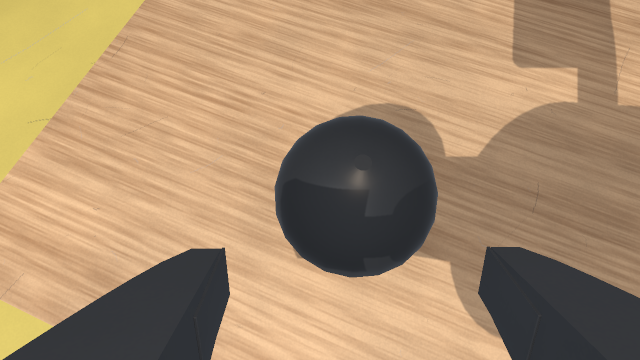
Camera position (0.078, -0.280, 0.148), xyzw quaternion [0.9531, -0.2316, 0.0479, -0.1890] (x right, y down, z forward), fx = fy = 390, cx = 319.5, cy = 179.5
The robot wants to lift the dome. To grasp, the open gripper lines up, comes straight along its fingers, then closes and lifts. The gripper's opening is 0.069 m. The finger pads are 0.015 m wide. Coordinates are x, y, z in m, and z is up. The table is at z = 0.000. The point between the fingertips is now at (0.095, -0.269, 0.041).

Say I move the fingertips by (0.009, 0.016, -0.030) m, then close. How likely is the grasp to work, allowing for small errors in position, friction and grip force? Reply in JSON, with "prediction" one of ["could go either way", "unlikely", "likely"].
{"prediction": "unlikely"}

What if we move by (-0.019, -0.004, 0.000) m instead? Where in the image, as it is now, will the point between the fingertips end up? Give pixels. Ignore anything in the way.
(298, 318)

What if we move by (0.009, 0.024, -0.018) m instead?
(337, 203)

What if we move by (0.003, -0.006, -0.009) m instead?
(373, 290)

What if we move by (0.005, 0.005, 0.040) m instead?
(385, 198)

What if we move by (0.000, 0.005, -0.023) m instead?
(341, 268)

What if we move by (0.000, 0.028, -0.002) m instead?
(308, 187)
